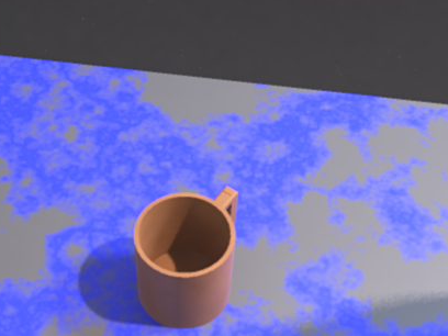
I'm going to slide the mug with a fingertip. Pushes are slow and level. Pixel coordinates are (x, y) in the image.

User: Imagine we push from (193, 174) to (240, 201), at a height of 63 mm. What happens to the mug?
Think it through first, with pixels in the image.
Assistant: In the image, it goes mostly right.
The center of mass is at (188, 261). Projected to the push's height, it's at (188, 243).
The push's line passes above the center of mass.
Pushing right, above the center of mass, turns it clockwise.
Answer: It slides, and turns clockwise by about 25° (seen from above).
